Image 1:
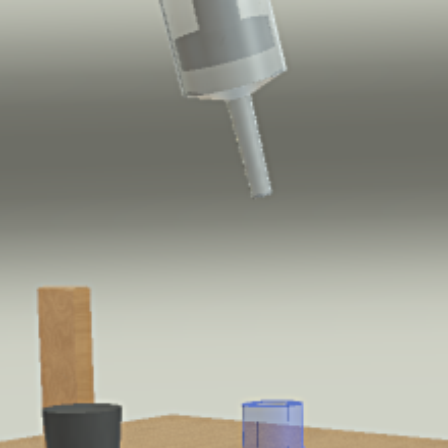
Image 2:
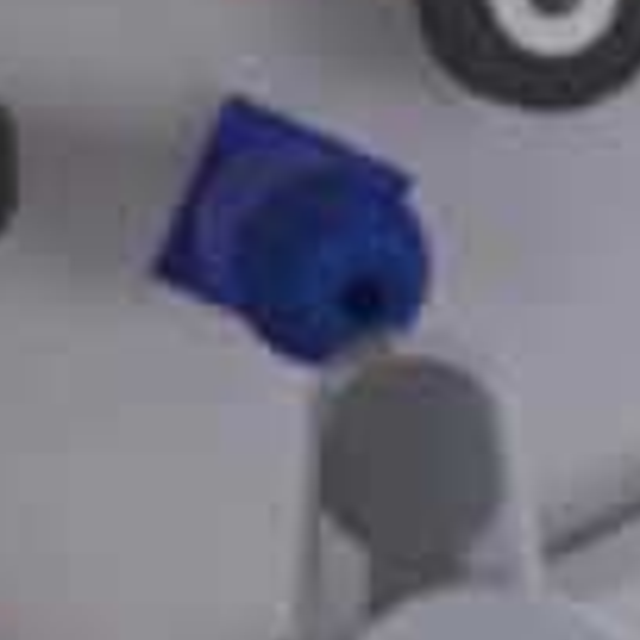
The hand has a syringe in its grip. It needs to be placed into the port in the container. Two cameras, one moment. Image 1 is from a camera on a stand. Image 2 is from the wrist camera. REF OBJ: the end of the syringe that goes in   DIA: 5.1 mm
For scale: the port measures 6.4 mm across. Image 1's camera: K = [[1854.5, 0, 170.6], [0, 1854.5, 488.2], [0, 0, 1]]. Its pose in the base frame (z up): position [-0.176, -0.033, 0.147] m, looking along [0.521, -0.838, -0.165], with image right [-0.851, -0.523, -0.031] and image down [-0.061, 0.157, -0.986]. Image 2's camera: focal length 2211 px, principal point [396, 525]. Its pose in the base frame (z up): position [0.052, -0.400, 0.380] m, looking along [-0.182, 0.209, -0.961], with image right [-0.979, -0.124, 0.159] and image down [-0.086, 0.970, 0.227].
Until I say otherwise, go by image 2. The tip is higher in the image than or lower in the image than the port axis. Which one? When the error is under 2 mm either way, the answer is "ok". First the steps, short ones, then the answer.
Tip at [406, 341], port at [364, 298]
Gap along the axis ≈ 42.8 mm
Pushed straight in, it lands at [352, 292]
Its miss has a component of 5.9 px up in the image
Scale that way ≈ 7.7 px/mm
Offset = 5.9 / 7.7 = 0.8 mm
Final answer: ok
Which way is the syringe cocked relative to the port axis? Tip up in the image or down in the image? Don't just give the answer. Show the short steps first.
Tip at [406, 341]
50 mm back along its center line: [415, 544]
If it were straight, that would be at [500, 423]
The difference has a component of 122.1 px down in the image
At about 10.94 px/mm, that's 122.1 / 10.94 = 11.2 mm
Its tail end leans asin(11.2 / 50) = 13° that way, so its tip points up in the image
Final answer: Up
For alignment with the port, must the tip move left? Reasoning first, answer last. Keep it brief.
Tip at [406, 341], port at [364, 298]
Gap along the axis ≈ 42.8 mm
Pushed straight in, it lands at [352, 292]
Its miss has a component of 12.1 px left
Scale that way ≈ 7.72 px/mm
Offset = 12.1 / 7.72 = 1.6 mm
Final answer: No
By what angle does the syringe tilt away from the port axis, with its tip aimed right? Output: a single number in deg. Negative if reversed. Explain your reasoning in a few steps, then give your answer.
Tip at [406, 341]
50 mm back along its center line: [415, 544]
If it were straight, that would be at [500, 423]
The difference has a component of 79.6 px left
At about 11.11 px/mm, that's 79.6 / 11.11 = 7.2 mm
Its tail end leans asin(7.2 / 50) = 8° that way, so its tip points right
Final answer: 8
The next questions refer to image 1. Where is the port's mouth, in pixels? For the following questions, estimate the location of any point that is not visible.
[272, 403]
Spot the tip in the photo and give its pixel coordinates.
[262, 195]
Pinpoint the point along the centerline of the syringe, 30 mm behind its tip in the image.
[226, 49]
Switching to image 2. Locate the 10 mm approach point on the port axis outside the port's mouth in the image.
[376, 308]
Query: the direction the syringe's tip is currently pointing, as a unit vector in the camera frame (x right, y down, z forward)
[-0.01, -0.44, 0.90]
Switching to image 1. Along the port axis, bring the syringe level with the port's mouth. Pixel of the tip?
[266, 403]
